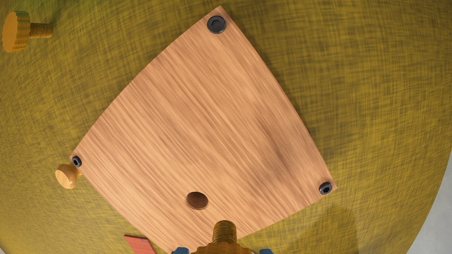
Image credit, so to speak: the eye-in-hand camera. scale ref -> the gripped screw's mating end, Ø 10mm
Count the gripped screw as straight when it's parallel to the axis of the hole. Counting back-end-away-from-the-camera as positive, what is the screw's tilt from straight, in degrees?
-16 degrees
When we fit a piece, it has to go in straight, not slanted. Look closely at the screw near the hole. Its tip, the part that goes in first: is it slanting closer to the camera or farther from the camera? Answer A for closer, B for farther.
B
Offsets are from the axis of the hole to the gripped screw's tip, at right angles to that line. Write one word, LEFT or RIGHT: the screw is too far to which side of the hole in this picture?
RIGHT
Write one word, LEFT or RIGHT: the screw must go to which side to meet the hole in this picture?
LEFT
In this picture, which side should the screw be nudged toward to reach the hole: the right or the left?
It should be nudged toward the left.
